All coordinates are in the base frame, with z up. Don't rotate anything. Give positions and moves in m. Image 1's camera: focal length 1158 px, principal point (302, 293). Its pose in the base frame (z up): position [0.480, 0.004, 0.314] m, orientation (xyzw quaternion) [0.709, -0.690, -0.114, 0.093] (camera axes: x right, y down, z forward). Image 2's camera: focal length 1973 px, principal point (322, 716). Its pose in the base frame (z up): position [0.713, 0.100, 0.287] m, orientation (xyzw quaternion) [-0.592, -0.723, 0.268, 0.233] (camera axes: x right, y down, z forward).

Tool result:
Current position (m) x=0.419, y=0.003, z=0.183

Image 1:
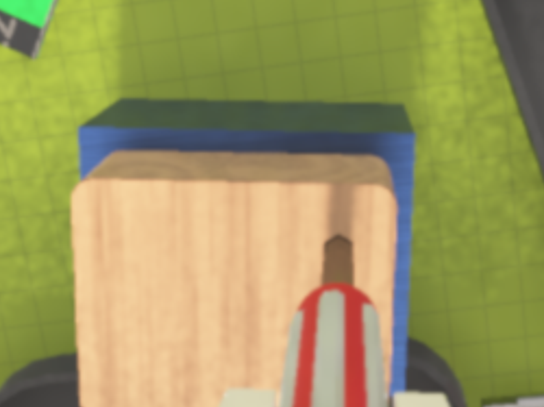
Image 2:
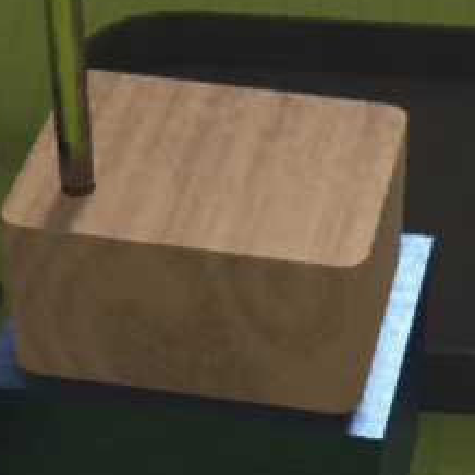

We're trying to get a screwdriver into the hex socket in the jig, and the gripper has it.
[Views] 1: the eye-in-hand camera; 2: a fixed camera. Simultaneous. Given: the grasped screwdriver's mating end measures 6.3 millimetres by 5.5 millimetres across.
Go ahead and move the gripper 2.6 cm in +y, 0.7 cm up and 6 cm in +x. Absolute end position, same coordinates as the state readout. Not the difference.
x=0.479, y=0.029, z=0.190

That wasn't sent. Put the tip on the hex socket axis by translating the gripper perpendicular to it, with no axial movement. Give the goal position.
x=0.419, y=0.003, z=0.183
